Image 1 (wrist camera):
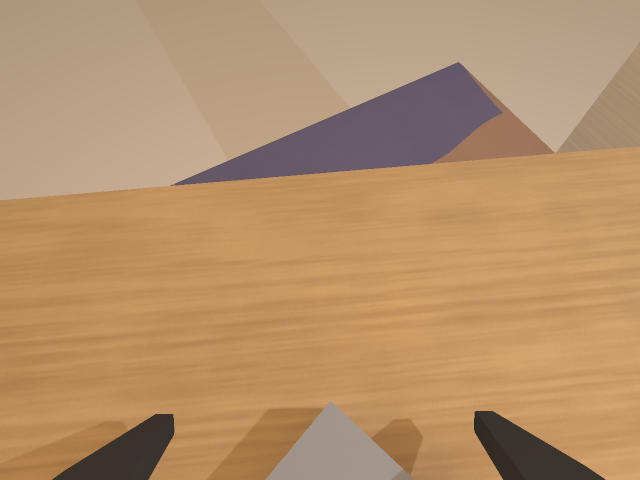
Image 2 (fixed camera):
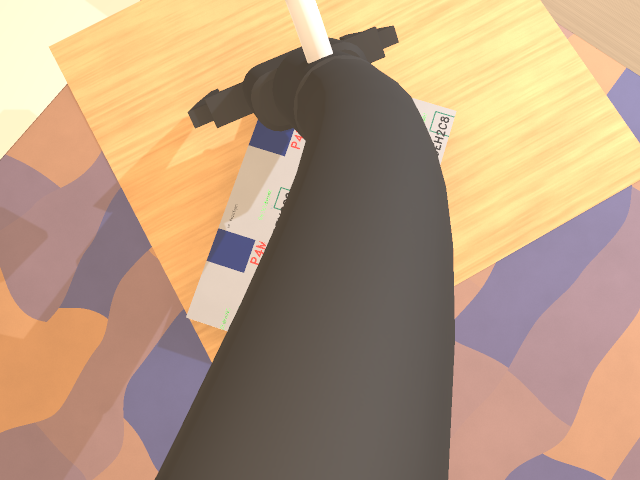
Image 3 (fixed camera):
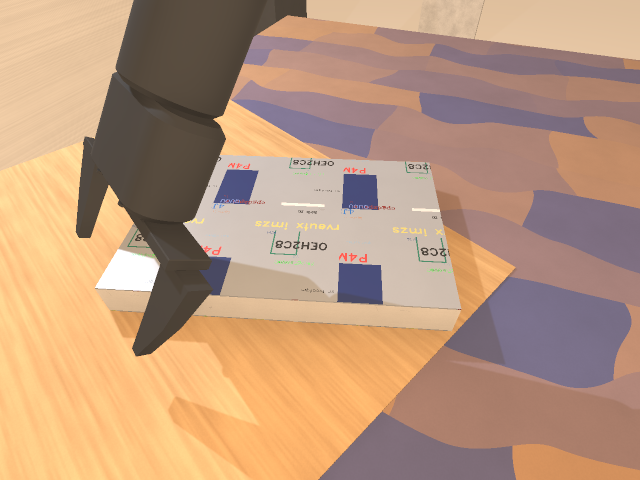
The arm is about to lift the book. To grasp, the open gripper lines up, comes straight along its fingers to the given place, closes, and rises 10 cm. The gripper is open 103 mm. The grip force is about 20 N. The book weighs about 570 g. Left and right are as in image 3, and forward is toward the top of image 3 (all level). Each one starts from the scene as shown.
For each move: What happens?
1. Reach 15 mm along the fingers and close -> It slips out as the fingers close.
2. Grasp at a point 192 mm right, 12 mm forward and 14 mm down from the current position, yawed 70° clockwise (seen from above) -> It slips out as the fingers close.
